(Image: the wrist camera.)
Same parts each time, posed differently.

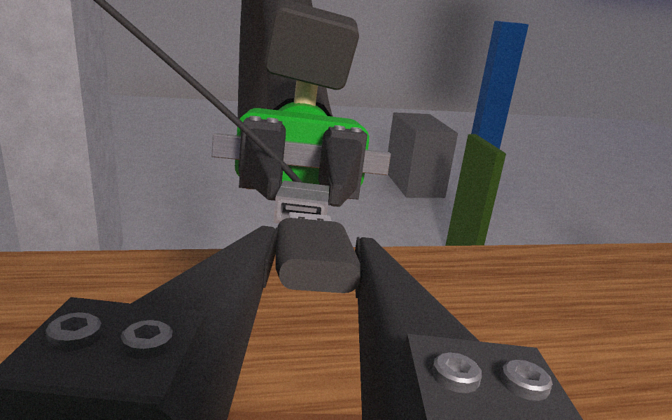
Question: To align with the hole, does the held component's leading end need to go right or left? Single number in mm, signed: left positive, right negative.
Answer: 3.0
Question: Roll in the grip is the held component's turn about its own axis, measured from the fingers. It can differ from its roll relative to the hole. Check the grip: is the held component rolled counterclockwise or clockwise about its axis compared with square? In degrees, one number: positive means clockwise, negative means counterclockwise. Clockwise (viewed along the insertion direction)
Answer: 0
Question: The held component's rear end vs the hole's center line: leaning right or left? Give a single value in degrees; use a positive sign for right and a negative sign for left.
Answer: 6
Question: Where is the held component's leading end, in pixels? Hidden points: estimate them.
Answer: [309, 221]
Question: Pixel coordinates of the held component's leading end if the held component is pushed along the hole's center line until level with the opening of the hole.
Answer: [310, 214]
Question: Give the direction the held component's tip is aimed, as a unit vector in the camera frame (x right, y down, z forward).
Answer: [-0.10, -0.24, 0.97]

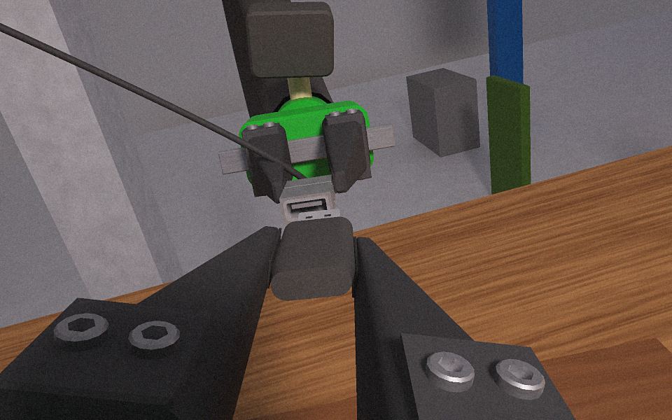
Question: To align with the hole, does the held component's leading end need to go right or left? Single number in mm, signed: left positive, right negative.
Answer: 4.5
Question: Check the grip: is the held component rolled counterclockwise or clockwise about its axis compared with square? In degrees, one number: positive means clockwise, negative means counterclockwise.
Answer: -14
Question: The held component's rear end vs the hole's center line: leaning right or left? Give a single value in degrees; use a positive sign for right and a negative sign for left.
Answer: 0
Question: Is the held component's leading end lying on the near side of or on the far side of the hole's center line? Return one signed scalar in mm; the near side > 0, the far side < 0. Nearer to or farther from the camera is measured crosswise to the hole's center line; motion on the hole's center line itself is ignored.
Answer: 1.3
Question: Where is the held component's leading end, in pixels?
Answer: [320, 217]
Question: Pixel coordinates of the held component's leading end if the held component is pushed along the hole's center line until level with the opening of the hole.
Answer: [321, 207]
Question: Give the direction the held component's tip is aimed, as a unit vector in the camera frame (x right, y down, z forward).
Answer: [0.01, -0.30, 0.96]
